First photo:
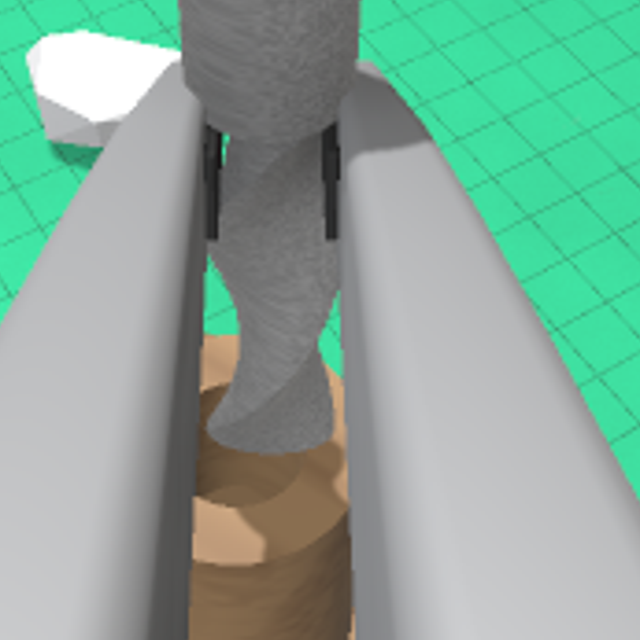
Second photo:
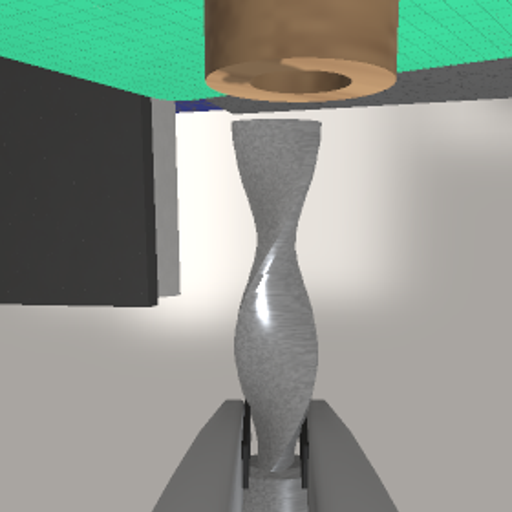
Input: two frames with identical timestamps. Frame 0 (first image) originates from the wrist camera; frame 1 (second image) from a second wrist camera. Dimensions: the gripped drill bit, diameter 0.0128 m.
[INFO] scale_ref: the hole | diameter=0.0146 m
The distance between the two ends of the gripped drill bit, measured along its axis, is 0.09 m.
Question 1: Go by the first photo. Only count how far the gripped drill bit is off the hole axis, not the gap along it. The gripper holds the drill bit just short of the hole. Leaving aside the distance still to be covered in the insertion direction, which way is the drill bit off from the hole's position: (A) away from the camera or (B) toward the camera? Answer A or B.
B
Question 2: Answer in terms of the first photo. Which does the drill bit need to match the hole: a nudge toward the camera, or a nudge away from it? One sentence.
It needs a nudge away from the camera.
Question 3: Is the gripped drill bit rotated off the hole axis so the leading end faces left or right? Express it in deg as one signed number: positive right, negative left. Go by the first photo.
0
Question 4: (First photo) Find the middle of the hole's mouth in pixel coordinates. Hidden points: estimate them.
(236, 443)
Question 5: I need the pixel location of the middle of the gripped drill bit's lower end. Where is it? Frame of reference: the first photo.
(270, 428)
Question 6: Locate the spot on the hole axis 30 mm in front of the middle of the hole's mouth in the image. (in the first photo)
(231, 271)
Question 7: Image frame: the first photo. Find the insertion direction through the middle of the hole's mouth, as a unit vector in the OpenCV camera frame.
[0.00, 0.66, 0.75]
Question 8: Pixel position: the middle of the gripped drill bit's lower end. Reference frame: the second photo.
(276, 122)
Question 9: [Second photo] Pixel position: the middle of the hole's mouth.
(300, 82)
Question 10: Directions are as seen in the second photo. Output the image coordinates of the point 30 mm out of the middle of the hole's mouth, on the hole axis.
(298, 297)
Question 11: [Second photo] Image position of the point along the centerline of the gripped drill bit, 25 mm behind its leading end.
(276, 301)
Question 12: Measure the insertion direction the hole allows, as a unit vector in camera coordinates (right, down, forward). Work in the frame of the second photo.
[0.00, -0.97, -0.23]
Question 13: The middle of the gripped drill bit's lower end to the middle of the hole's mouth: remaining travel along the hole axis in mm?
5.5 mm
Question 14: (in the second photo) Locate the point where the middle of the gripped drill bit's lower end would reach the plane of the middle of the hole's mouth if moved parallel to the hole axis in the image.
(276, 80)
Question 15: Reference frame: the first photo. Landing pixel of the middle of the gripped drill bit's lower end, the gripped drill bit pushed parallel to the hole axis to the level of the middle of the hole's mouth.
(270, 456)
